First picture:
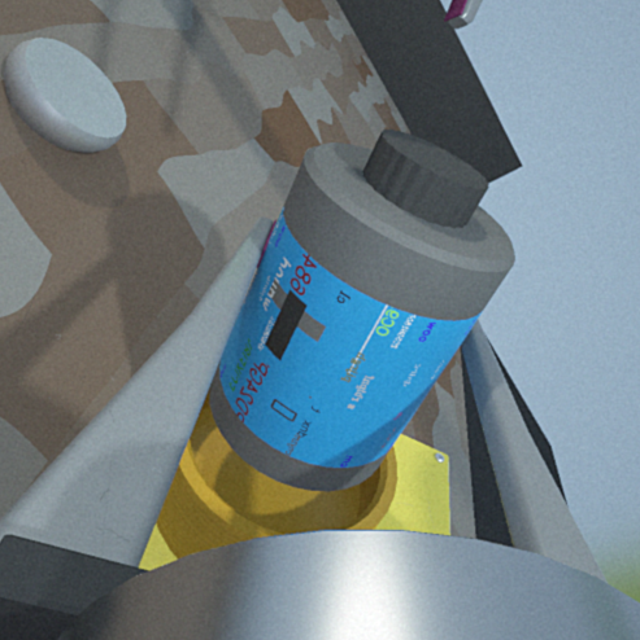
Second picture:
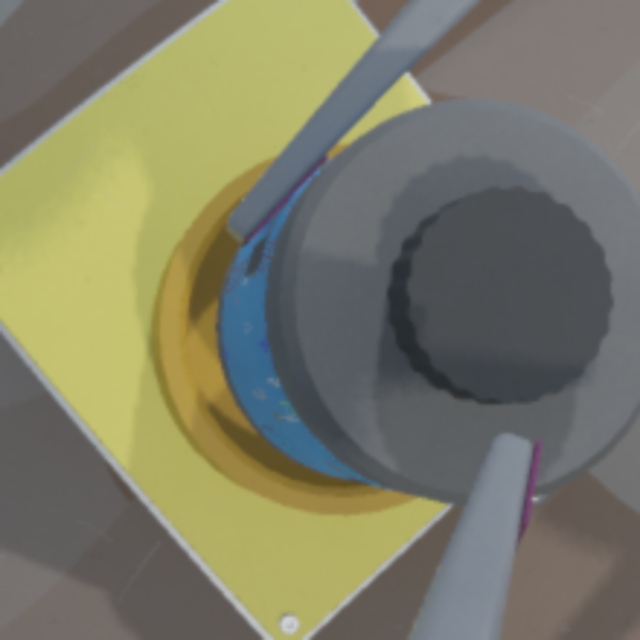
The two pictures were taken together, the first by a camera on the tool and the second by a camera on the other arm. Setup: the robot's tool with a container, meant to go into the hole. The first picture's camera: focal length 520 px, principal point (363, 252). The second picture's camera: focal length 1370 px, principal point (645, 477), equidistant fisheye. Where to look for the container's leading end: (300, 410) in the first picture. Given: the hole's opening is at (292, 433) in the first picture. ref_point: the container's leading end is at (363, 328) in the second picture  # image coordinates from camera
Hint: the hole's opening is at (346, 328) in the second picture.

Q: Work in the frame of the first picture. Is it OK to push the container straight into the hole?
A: Yes. It's lined up and straight, so push it straight in.

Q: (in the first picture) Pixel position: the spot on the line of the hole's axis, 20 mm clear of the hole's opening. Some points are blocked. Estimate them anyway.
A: (313, 394)

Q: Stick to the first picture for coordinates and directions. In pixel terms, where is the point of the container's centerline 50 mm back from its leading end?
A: (359, 300)

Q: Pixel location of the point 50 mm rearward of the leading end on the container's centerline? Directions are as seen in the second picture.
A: (423, 314)

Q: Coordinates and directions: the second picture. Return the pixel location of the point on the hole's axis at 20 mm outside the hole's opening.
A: (366, 323)

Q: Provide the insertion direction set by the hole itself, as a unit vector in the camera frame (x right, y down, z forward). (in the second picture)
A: [-0.42, -0.05, 0.91]

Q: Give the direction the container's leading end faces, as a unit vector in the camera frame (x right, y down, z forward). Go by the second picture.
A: [-0.42, -0.05, 0.91]

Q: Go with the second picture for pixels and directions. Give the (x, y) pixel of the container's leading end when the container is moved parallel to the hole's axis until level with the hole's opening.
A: (351, 331)

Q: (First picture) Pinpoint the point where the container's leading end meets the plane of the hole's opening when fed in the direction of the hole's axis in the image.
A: (288, 432)
